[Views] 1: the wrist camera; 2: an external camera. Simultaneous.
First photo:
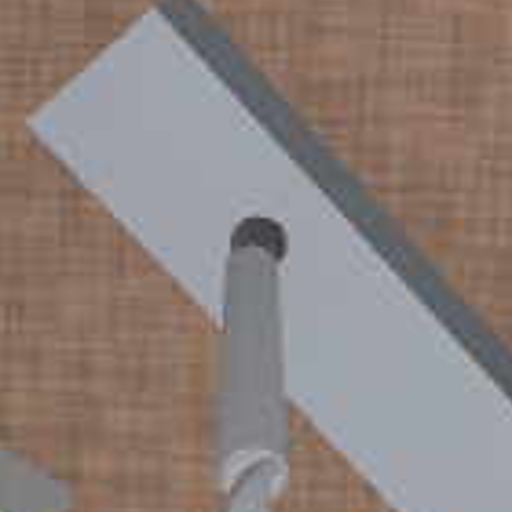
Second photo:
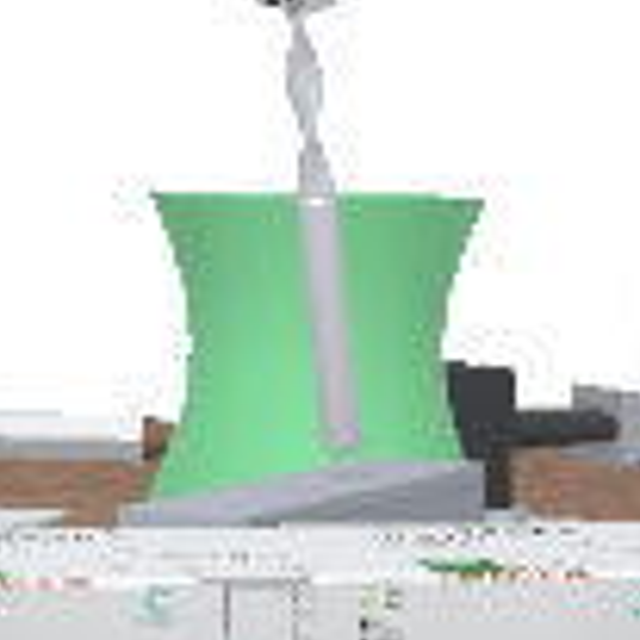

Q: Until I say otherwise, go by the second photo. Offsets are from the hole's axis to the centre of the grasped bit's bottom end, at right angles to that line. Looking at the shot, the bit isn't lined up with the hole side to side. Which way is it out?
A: Left
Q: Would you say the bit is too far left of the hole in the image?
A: Yes
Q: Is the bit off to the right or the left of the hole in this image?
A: The left
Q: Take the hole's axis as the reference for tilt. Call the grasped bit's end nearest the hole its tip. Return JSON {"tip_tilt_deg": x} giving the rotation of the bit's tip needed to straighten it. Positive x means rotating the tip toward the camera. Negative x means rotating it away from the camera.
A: {"tip_tilt_deg": 7.3}
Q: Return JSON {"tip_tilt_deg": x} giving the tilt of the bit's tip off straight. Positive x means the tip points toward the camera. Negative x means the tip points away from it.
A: {"tip_tilt_deg": -7.3}
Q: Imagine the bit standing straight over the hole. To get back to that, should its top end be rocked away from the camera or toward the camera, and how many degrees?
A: Away from the camera, 7.3 degrees.
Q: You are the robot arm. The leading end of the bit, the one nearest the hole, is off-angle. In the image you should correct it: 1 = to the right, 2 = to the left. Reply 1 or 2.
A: 2
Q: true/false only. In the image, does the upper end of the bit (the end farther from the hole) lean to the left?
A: true
